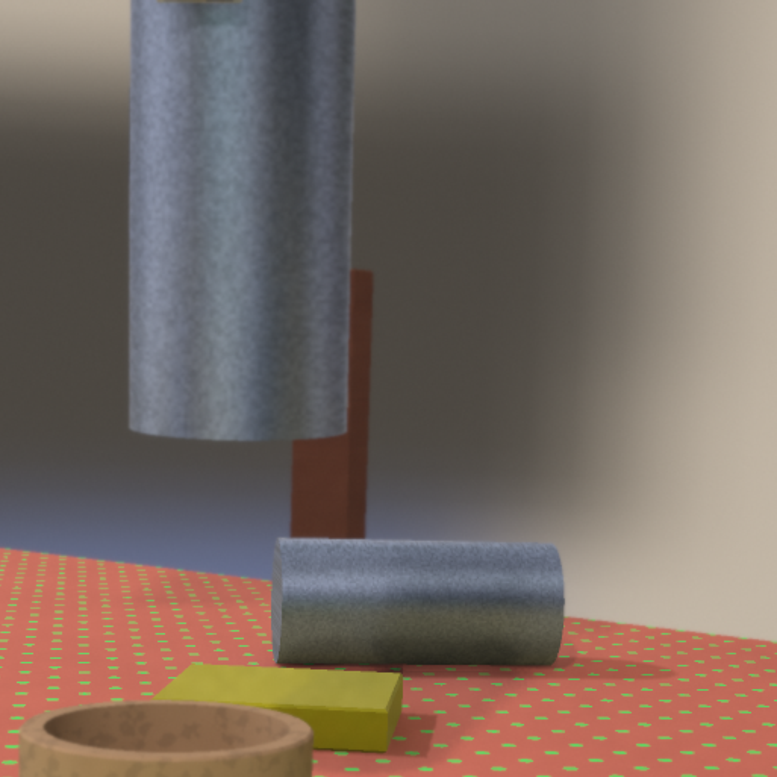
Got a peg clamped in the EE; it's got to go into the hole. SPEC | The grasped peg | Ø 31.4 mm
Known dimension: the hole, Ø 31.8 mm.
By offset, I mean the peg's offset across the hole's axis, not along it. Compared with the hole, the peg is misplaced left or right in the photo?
Right

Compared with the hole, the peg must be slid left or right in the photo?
Left

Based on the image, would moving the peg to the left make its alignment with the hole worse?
No

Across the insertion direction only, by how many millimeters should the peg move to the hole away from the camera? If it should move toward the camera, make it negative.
-30.7 mm

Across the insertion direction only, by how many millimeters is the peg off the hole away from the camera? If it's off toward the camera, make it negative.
+30.7 mm

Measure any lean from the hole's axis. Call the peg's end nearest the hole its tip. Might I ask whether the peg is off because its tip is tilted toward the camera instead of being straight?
No

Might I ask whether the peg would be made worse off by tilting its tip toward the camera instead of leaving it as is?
No

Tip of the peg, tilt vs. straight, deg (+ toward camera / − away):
-4°
